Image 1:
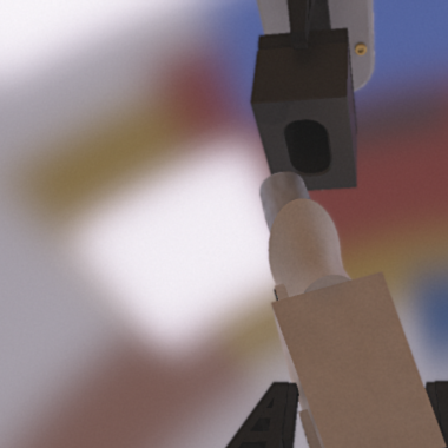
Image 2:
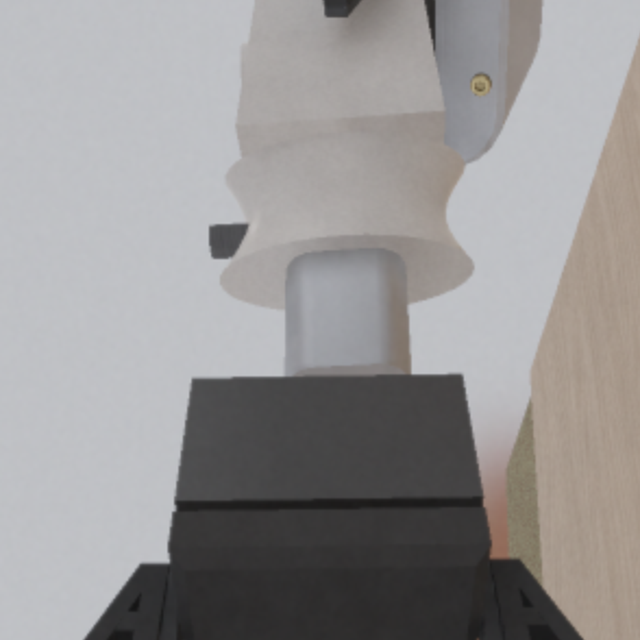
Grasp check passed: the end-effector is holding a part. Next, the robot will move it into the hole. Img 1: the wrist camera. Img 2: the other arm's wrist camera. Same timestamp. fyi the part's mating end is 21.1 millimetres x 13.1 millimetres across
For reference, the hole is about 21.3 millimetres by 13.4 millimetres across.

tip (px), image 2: (348, 388)
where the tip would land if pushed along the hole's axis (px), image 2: (351, 485)
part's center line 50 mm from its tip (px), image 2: (343, 168)

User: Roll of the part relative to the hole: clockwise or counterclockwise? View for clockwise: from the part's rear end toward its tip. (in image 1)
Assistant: clockwise

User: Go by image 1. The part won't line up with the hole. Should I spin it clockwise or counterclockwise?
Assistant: Spin it 3.9° counterclockwise.
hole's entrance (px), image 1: (308, 149)
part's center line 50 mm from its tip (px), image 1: (333, 336)
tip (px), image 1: (283, 199)
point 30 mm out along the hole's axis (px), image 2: (326, 338)
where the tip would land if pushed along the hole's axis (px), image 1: (287, 142)

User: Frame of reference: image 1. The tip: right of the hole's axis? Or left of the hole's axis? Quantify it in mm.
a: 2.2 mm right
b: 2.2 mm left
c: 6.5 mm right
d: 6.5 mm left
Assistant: d

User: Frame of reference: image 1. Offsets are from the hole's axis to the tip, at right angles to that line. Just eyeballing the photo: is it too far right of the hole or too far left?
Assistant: It's too far left.

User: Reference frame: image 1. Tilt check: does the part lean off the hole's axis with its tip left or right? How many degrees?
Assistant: left, 17.8 degrees

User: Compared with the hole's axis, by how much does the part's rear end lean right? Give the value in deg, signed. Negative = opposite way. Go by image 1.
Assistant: 17.8
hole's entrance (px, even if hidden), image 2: (328, 455)

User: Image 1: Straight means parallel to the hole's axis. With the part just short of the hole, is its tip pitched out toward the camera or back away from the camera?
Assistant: Back away from the camera

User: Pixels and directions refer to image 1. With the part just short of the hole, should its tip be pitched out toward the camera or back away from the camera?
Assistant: Out toward the camera

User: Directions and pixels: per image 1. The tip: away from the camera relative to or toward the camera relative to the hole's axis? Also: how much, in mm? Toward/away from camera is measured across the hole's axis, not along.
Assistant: toward, 2.1 mm

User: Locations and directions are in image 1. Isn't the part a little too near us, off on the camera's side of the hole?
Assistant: Yes
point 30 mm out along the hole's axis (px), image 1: (304, 221)
